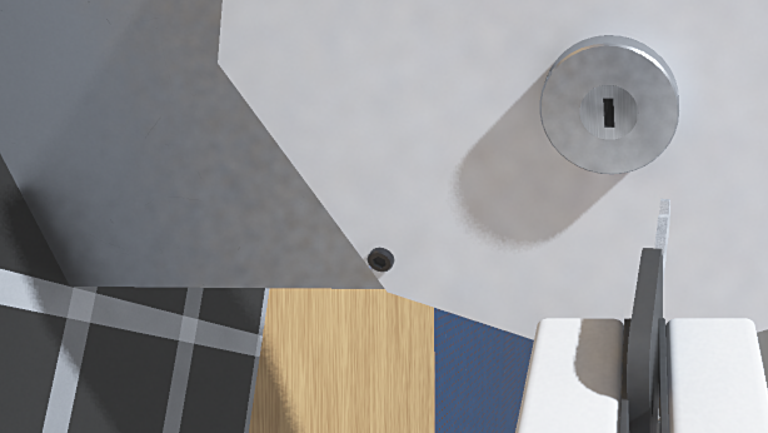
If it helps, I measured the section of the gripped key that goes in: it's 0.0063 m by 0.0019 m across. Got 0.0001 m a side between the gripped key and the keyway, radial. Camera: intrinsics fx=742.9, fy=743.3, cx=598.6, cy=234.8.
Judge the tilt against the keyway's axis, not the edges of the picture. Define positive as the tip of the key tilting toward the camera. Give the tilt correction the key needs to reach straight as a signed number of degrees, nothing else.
-2
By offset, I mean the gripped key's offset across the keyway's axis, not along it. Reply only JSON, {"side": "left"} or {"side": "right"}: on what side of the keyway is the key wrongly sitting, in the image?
{"side": "right"}
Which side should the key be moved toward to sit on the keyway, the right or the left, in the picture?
left
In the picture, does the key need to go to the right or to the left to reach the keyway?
It needs to go to the left.
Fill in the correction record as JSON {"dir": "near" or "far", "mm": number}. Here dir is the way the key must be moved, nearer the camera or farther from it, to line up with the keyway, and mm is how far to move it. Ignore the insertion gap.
{"dir": "near", "mm": 13}
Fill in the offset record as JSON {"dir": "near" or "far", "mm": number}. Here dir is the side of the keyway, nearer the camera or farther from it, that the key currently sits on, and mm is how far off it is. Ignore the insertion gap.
{"dir": "far", "mm": 13}
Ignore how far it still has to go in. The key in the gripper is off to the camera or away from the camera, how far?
Away from the camera, 13 mm.
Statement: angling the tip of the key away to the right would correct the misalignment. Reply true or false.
false
